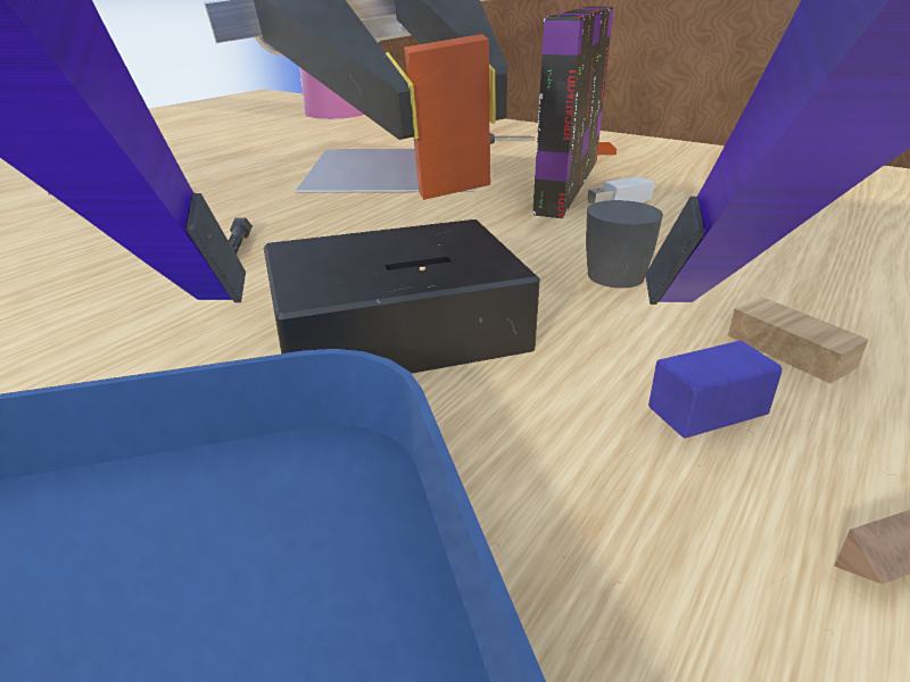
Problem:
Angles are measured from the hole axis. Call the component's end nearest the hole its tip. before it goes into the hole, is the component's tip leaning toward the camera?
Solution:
no

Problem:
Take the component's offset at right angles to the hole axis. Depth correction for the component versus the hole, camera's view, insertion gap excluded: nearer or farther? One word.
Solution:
farther

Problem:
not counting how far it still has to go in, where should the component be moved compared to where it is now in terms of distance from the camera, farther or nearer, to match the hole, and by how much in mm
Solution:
farther, 5 mm

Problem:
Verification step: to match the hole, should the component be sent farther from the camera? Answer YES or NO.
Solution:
YES

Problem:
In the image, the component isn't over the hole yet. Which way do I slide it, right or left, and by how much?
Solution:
Left, 13 mm

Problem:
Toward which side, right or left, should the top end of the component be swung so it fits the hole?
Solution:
right
